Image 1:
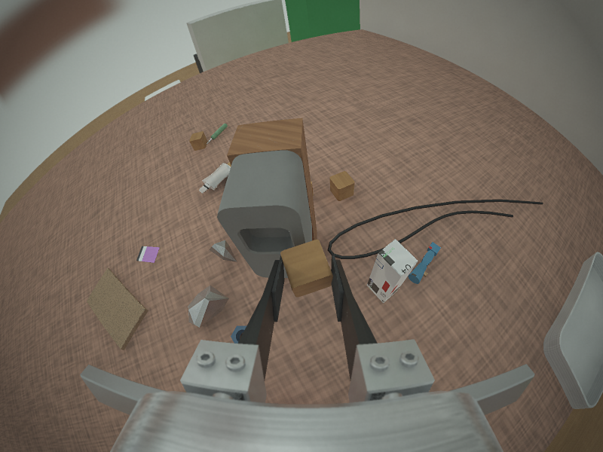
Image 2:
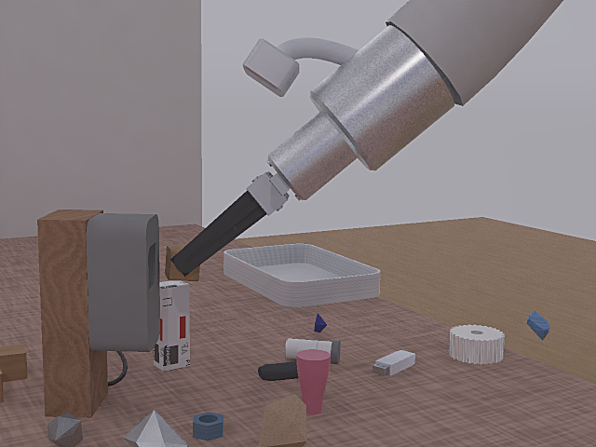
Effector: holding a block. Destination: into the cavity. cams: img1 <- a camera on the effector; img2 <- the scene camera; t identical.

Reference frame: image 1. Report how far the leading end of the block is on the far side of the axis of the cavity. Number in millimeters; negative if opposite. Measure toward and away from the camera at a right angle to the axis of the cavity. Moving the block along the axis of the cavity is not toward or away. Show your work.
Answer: Image 1: leading end at (301, 253), cavity at (267, 242)
Image 2: leading end at (167, 262), cavity at (153, 266)
Let g be the gap along the axis, d the offset away from image 1's camera, and s the offset to the right in image 1
s ≈ 19.5 mm
In image 1 it looks 3.7 mm out along the axis: 0.88 g + 0.48 d - 0.04 s = 3.7
In image 2 it looks -2.7 mm across the axis (down is positive): 1.0 d - 0.02 s = -2.7
Solving: g = 6.4 mm, d = -2.3 mm
=> -2.3
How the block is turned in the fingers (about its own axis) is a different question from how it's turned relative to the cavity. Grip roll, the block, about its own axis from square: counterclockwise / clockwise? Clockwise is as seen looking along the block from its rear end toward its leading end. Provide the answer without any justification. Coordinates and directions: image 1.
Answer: Counterclockwise
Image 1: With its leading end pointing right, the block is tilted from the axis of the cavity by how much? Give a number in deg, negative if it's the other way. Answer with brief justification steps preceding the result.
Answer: Leading end at (301, 253)
20 mm back along its center line: (313, 286)
If it were straight, that would be at (300, 287)
The difference has a component of 12.8 px right
At about 1.92 px/mm, that's 12.8 / 1.92 = 6.7 mm
Its rear end leans asin(6.7 / 20) = 20° that way, so its leading end points left
=> -20
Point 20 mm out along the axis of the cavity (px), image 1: (263, 274)
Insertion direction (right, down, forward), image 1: [0.03, -0.84, 0.54]
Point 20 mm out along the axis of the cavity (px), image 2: (182, 267)
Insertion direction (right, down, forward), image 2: [-1.00, -0.02, 0.03]
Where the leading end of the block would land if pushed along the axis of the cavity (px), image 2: (158, 262)
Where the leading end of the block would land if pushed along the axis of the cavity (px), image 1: (301, 242)
